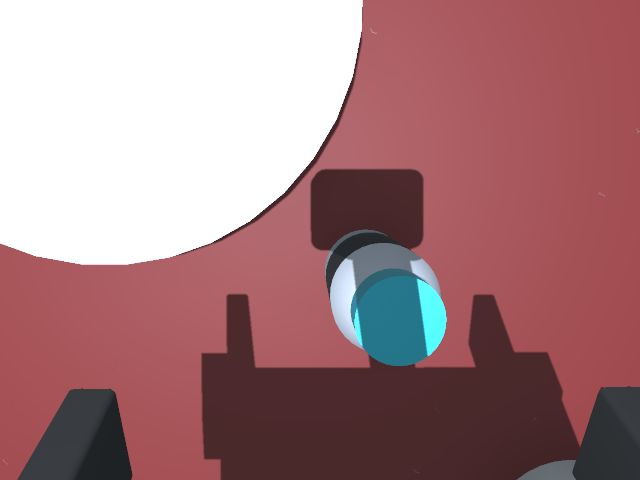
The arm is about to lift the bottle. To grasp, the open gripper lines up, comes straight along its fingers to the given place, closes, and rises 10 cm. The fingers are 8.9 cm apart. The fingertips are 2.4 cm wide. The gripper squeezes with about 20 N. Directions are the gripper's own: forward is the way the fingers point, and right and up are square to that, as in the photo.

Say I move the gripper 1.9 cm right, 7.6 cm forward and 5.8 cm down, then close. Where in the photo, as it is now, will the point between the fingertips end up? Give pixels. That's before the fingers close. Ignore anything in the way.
(382, 386)

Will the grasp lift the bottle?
No

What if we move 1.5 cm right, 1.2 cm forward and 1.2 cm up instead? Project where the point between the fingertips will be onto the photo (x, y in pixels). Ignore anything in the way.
(424, 337)

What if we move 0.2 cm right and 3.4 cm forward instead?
(351, 324)
